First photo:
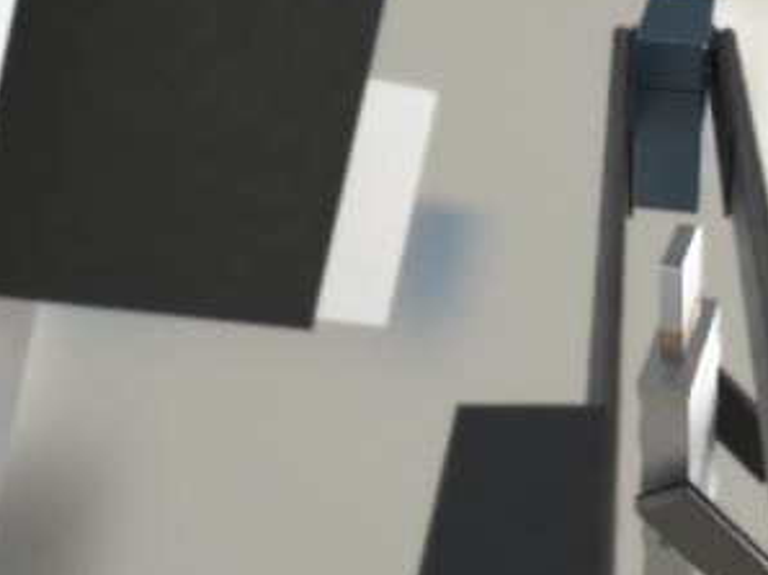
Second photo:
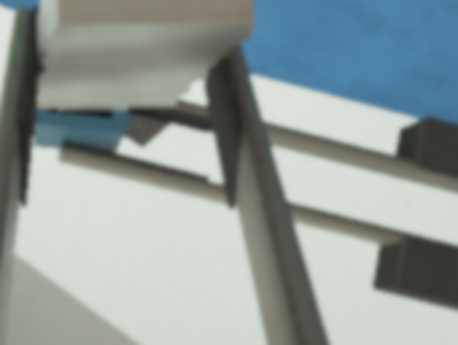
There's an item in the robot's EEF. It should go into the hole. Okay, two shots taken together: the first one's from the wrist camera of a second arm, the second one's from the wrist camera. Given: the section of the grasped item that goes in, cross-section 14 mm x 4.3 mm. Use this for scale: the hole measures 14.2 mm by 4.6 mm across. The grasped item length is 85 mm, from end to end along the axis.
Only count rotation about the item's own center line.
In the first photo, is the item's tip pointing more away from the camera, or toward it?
toward
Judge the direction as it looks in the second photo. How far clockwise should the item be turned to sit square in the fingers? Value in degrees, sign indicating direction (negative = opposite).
2
